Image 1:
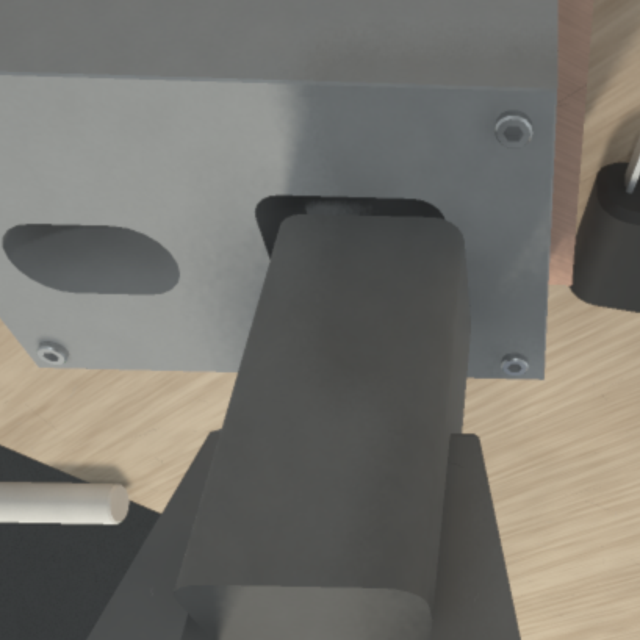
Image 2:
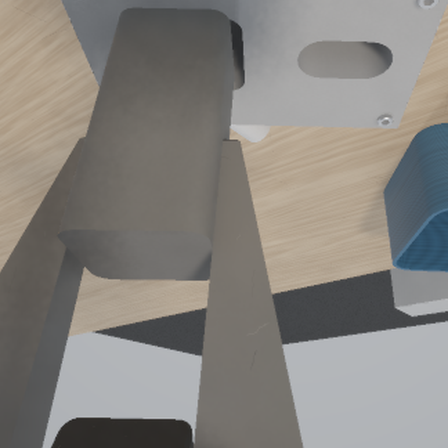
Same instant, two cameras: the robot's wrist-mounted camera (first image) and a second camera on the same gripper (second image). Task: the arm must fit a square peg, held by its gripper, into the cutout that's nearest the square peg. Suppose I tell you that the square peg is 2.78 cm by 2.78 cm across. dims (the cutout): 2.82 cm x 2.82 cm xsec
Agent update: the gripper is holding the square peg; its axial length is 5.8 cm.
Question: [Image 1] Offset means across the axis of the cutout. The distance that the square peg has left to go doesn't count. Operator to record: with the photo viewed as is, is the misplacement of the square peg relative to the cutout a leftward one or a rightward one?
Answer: Rightward
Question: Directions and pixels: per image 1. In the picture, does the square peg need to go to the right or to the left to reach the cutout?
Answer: It needs to go to the left.
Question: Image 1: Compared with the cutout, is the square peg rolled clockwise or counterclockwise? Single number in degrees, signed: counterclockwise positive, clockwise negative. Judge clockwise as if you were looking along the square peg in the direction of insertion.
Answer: 0
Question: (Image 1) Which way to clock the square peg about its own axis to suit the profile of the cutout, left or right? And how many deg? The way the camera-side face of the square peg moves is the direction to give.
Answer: 0°
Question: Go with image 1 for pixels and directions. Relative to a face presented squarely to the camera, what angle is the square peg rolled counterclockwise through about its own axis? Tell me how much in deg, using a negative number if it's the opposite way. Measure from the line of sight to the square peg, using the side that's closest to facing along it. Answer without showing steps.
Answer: 15
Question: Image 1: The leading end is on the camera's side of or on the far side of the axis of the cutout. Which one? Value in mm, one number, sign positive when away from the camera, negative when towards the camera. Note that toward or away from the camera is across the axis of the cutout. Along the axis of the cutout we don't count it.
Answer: 2.2
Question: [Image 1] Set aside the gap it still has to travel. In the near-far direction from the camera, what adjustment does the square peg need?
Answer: Move it nearer the camera.
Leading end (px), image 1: (381, 283)
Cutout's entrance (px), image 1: (361, 268)
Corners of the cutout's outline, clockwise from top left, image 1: (247, 193), (444, 199), (456, 329), (292, 325)
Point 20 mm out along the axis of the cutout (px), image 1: (342, 367)
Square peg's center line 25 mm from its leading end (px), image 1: (359, 409)
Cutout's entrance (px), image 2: (192, 56)
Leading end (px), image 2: (180, 49)
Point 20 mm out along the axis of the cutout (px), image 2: (183, 115)
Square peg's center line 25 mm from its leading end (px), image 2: (168, 124)
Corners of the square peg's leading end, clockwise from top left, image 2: (115, 7), (229, 9), (235, 83), (140, 82)
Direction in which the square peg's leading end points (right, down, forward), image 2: [0.01, -0.83, 0.56]
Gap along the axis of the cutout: 0.2 mm
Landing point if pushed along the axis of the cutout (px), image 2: (180, 48)
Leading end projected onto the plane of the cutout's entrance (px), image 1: (381, 282)
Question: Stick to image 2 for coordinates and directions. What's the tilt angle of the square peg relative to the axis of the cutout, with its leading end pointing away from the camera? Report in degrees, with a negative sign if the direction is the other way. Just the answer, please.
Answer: 0
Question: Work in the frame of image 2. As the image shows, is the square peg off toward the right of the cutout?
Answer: No
